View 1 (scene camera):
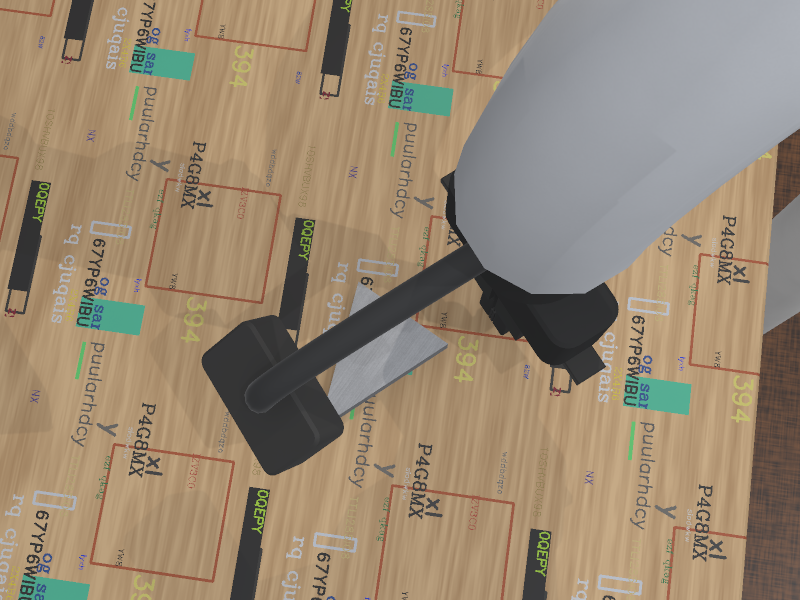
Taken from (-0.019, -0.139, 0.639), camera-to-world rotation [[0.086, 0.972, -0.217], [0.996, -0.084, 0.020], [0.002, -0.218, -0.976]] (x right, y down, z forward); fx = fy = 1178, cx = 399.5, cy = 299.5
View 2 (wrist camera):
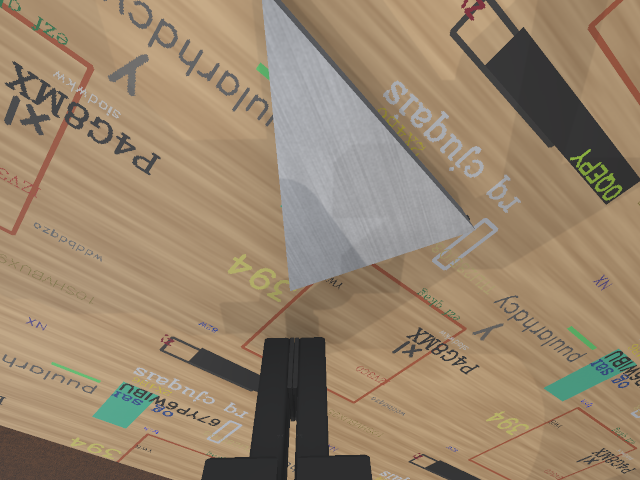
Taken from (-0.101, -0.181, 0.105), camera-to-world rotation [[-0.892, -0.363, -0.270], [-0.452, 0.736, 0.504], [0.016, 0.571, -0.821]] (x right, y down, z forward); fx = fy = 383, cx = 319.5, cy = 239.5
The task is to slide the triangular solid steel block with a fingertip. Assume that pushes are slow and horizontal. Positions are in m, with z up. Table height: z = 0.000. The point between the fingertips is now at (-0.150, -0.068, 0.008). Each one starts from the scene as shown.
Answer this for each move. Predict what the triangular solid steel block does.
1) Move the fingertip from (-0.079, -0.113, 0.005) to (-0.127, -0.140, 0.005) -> It slides along with almost no turn.
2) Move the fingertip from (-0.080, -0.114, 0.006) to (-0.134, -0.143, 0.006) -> It slides along with almost no turn.
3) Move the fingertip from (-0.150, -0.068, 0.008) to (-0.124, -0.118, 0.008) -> It slides, and turns clockwise by about 25° (seen from above).
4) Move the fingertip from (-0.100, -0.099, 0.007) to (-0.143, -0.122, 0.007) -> It slides, and turns counterclockwise by about 40° (seen from above).
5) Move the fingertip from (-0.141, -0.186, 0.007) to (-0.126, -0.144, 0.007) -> It slides, and turns counterclockwise by about 30° (seen from above).
